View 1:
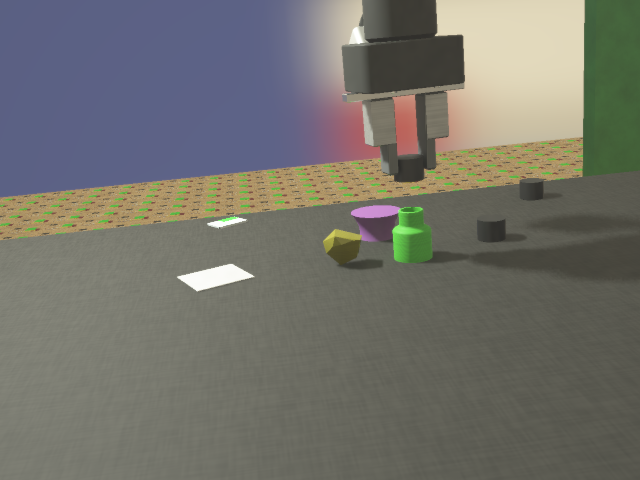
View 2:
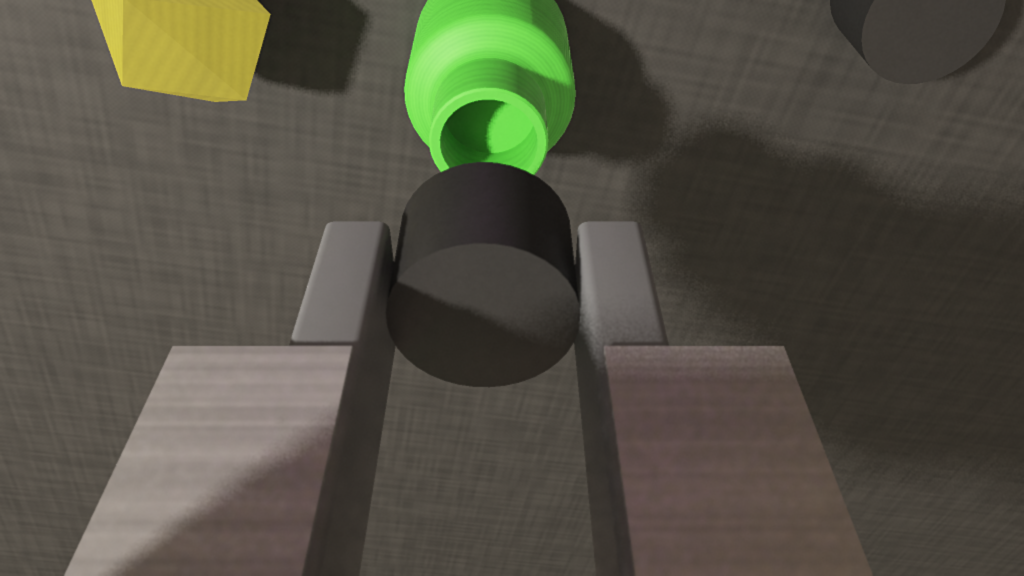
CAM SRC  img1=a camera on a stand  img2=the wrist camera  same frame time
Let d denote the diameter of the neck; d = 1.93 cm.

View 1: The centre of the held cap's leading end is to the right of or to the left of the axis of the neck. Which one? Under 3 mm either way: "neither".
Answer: neither
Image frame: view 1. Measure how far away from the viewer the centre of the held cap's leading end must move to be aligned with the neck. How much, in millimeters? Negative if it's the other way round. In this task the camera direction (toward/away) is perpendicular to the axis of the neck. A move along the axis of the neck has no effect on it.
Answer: 0
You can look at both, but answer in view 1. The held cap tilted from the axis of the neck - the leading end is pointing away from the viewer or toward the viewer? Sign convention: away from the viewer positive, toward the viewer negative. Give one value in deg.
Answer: 0
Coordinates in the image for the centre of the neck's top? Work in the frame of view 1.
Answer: (410, 209)
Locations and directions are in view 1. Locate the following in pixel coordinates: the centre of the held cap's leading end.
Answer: (409, 179)
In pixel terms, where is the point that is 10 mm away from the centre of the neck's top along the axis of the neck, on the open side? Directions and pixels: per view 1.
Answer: (410, 197)
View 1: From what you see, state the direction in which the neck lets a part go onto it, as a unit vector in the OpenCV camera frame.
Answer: [0.08, 0.96, 0.27]
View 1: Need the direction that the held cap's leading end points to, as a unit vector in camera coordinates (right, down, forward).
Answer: [0.08, 0.96, 0.27]
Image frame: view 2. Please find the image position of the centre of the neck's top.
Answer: (488, 144)
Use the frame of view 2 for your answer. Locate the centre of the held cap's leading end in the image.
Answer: (485, 234)
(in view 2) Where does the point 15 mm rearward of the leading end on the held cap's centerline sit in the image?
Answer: (483, 306)
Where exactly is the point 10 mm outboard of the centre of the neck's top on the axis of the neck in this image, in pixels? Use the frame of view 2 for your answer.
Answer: (487, 177)
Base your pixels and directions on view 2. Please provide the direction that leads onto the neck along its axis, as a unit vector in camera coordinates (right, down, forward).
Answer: [0.00, -0.66, 0.76]
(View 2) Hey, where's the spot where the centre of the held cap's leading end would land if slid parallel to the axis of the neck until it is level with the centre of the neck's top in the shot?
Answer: (488, 145)
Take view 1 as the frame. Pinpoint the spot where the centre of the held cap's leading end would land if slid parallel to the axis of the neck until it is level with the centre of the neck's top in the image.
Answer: (410, 209)
